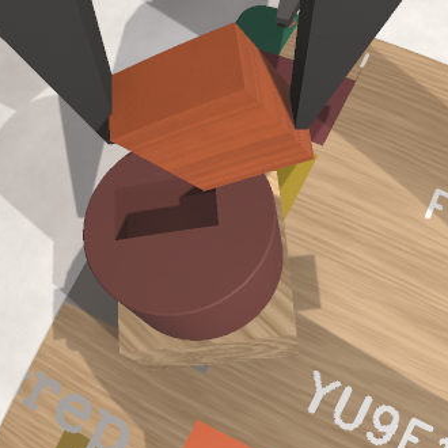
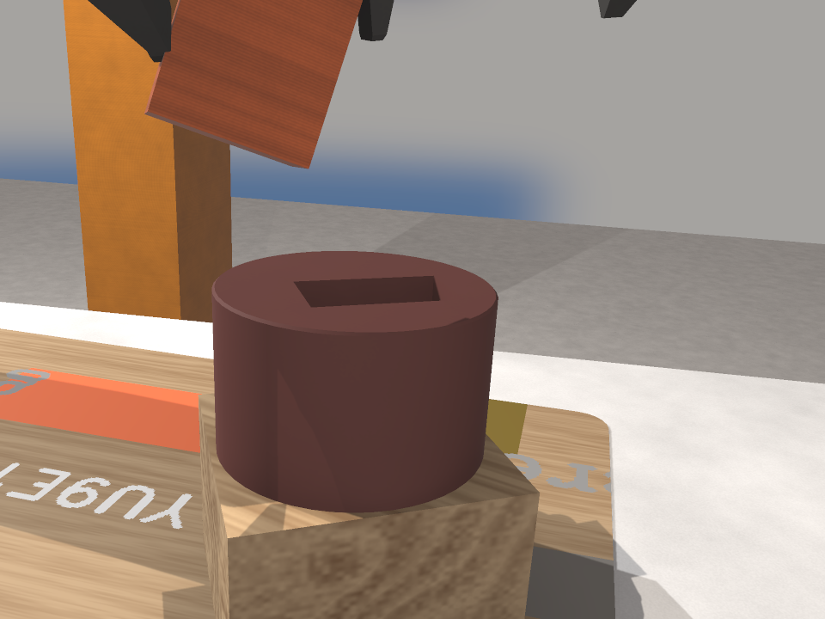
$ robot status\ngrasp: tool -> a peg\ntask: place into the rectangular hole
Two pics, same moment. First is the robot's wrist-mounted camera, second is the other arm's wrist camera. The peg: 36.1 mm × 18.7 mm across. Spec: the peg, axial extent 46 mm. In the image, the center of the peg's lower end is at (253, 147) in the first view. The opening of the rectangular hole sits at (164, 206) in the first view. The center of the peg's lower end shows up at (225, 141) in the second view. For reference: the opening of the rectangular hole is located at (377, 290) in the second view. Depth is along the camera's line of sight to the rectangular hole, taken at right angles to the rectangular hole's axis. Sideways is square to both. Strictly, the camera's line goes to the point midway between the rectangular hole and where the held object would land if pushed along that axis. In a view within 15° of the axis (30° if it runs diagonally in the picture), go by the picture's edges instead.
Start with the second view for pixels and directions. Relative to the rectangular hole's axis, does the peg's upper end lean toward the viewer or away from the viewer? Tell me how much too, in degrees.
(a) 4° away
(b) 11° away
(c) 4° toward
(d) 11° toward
b
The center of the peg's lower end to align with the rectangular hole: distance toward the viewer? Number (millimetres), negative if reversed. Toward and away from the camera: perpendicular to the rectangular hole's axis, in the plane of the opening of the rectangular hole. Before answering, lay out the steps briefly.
The second view: lower end at (225, 141), rectangular hole at (377, 290)
The first view: lower end at (253, 147), rectangular hole at (164, 206)
Let g be the gap along the axis, d the offset away from the second view's camera, and s the offset to the right in the second view
s ≈ -36.7 mm
In the second view it looks 32.5 mm out along the axis: 0.96 g + 0.29 d + 0.03 s = 32.5
In the first view it looks 1.7 mm out along the axis: 0.49 g - 0.69 d + 0.53 s = 1.7
Solving: g = 36.4 mm, d = -4.8 mm
=> -4.8
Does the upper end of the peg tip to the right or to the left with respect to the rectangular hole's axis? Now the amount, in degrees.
Right, 17°
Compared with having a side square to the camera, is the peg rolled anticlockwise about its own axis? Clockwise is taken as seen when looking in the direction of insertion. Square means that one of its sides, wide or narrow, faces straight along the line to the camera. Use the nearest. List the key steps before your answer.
Across its lower end, its midline runs from (145, 112) to (299, 167)
Square to the camera, that would run from (146, 113) to (301, 167)
So it's rolled about 7° anticlockwise
=> Yes
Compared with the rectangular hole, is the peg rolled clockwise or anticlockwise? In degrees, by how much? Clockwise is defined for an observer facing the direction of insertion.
0°
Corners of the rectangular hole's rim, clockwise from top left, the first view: (114, 189), (214, 172), (218, 225), (114, 240)
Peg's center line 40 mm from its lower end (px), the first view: (184, 92)
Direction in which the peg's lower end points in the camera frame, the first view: [0.46, 0.06, 0.89]
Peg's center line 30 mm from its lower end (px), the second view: (265, 12)
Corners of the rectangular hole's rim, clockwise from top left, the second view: (293, 281), (433, 275), (464, 299), (311, 307)
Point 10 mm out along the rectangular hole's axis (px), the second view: (379, 252)
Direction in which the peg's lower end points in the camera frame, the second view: [-0.32, 0.94, 0.09]
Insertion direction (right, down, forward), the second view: [-0.05, 0.95, 0.32]
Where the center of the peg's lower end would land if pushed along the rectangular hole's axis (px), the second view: (228, 293)
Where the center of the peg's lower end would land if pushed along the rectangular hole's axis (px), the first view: (264, 199)
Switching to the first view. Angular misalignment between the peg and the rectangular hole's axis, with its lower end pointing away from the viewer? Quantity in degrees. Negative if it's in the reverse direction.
1
